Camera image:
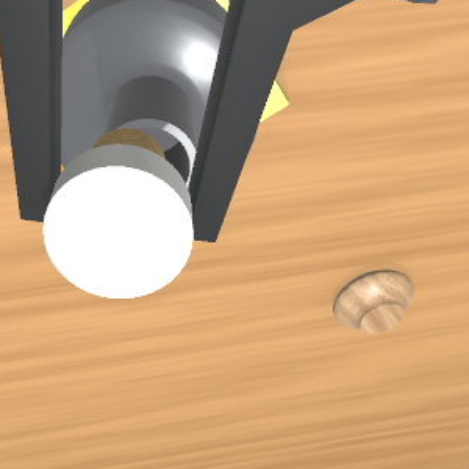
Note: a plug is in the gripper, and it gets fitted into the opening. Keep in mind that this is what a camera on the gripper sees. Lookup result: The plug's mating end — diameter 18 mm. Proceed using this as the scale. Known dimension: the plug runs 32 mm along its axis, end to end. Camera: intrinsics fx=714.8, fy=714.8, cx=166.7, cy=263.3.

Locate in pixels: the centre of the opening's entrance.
(148, 167)
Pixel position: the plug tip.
(127, 164)
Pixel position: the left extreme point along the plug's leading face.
(89, 161)
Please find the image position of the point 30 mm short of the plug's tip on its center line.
(118, 234)
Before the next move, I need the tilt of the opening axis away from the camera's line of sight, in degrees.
23°
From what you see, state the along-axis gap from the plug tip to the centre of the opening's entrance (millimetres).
9.5 mm
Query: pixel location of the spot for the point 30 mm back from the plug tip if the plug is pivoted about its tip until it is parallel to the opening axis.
(119, 234)
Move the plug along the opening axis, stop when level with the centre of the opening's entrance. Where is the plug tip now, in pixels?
(129, 147)
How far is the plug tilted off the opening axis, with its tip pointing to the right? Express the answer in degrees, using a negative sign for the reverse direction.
0
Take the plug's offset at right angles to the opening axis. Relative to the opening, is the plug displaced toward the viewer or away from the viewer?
Toward the viewer
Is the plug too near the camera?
Yes
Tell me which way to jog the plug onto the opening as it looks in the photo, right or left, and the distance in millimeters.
Right, 4.4 millimeters
